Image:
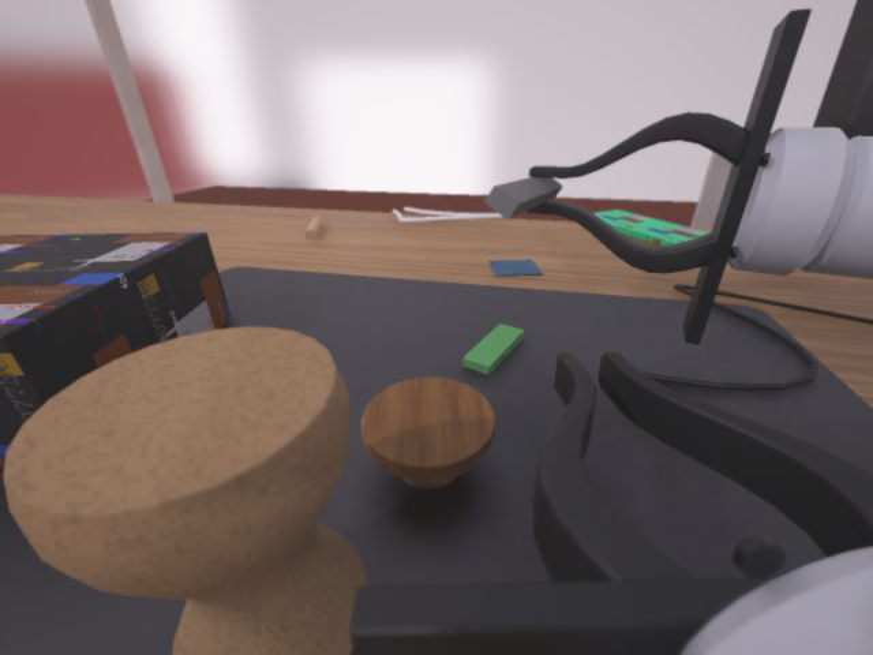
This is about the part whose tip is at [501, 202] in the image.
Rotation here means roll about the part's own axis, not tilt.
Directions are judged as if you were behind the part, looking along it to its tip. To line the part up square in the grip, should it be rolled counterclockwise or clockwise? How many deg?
31 degrees clockwise

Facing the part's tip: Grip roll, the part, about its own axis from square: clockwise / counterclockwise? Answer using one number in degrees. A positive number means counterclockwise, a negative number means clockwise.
-31
